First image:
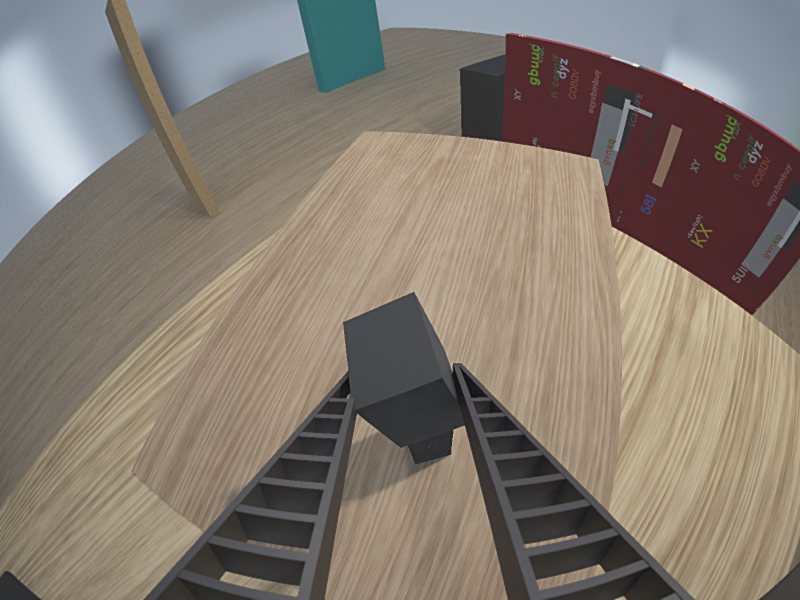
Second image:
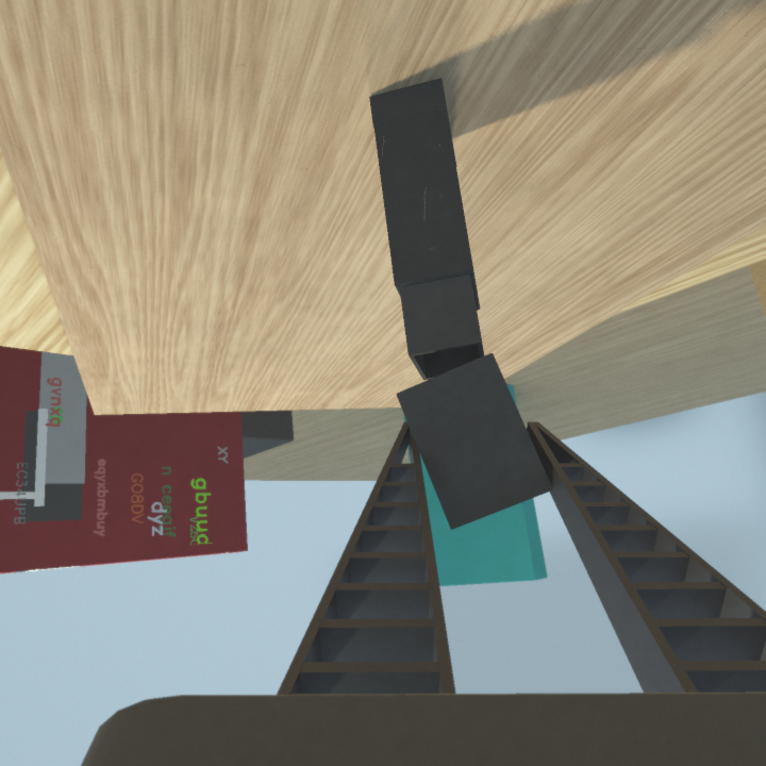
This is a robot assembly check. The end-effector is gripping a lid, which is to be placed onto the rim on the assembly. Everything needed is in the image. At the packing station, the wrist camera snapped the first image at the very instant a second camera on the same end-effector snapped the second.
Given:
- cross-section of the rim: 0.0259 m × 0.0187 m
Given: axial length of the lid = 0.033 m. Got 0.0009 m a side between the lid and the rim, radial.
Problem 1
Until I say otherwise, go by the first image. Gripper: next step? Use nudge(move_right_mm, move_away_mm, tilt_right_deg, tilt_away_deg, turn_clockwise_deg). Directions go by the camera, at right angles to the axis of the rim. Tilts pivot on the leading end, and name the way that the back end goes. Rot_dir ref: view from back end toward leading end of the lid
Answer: nudge(-1.5, 7.7, 15, -7, 0)
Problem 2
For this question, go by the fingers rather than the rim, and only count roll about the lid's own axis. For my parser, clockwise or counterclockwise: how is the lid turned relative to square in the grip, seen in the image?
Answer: counterclockwise
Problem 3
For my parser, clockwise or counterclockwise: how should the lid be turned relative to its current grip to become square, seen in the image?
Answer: clockwise
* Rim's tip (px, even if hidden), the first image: [418, 385]
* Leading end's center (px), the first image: [424, 396]
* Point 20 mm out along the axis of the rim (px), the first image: [414, 361]
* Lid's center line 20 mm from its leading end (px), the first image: [403, 370]
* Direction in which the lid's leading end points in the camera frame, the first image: [0.37, 0.63, 0.69]
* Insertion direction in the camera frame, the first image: [0.11, 0.60, 0.79]
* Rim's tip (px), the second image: [450, 362]
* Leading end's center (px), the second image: [448, 381]
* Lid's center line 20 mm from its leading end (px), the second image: [479, 453]
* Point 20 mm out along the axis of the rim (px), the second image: [460, 434]
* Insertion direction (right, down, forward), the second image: [-0.11, -0.96, 0.27]
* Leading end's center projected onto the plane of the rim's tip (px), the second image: [444, 354]
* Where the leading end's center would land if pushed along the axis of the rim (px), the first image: [425, 403]
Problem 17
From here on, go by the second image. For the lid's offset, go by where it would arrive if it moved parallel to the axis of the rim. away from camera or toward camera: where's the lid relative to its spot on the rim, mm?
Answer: toward camera, 7.8 mm
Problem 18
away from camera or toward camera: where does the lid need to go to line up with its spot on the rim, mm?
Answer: away from camera, 7.8 mm
